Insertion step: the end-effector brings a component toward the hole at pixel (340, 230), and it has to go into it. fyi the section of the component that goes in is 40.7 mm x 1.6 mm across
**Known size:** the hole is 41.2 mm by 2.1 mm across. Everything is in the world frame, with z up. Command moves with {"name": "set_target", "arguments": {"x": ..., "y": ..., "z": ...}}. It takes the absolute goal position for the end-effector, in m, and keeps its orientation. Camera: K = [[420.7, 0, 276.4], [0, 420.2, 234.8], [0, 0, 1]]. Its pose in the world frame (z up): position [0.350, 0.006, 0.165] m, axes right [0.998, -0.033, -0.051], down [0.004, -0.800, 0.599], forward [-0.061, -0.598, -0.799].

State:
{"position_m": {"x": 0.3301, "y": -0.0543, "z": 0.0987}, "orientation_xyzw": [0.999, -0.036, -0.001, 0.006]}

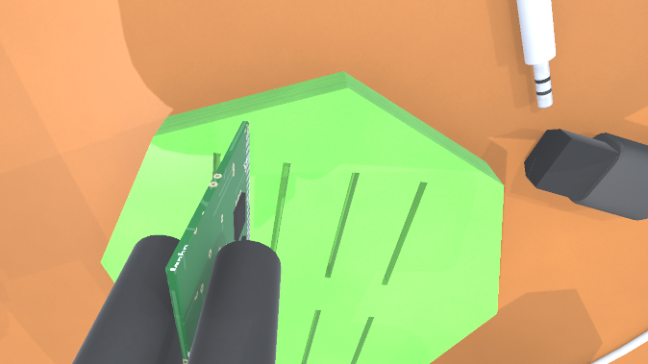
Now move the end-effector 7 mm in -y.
{"name": "set_target", "arguments": {"x": 0.3301, "y": -0.0613, "z": 0.0987}}
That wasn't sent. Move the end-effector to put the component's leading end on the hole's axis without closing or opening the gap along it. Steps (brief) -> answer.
Now at {"x": 0.3301, "y": -0.0543, "z": 0.0987}
Move by {"x": 0.0273, "y": -0.0192, "z": 0.0000}
x: 0.3301 + 0.0273 = 0.3574
y: -0.0543 - 0.0192 = -0.0735
z: 0.0987 + 0.0000 = 0.0987
Answer: {"name": "set_target", "arguments": {"x": 0.3574, "y": -0.0735, "z": 0.0987}}
